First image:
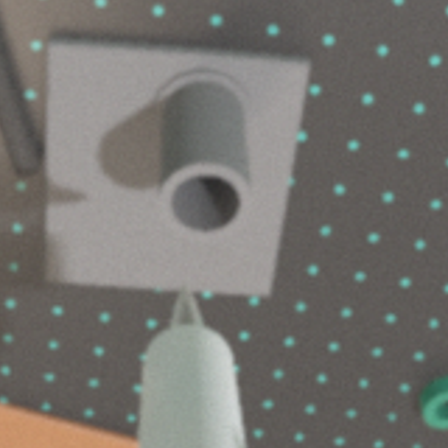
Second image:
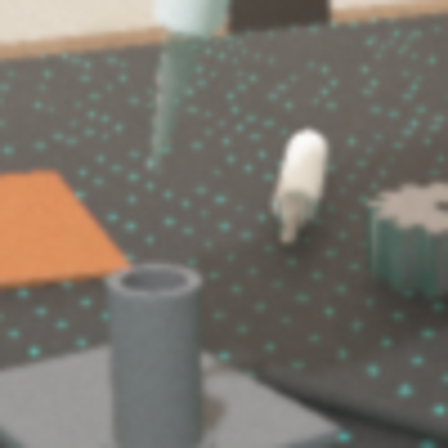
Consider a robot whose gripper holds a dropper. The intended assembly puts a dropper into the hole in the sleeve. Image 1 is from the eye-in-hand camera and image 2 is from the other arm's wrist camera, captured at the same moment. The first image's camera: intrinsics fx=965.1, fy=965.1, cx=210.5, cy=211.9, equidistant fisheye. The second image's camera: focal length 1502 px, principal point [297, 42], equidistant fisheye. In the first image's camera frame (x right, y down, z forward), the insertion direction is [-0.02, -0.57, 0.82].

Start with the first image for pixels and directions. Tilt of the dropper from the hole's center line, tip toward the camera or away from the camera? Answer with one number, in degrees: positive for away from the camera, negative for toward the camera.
20
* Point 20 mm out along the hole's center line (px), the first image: [207, 269]
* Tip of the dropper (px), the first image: [185, 289]
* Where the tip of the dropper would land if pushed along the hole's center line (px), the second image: [156, 269]
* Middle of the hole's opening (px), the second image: [154, 280]

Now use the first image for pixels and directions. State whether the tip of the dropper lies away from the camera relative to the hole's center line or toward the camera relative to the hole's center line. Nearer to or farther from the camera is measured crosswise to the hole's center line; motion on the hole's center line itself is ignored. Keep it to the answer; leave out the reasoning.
Away
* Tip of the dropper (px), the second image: [154, 171]
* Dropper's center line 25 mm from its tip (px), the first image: [187, 343]
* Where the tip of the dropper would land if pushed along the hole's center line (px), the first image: [185, 222]

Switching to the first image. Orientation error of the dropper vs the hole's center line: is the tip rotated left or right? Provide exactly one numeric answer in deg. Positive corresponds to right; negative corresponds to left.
-1
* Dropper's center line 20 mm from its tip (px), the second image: [174, 81]
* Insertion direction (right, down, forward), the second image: [-0.01, 0.98, 0.19]
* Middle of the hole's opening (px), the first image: [205, 203]

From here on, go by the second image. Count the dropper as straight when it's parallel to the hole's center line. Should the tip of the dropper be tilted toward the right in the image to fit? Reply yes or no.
yes

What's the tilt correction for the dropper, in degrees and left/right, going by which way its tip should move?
11° right
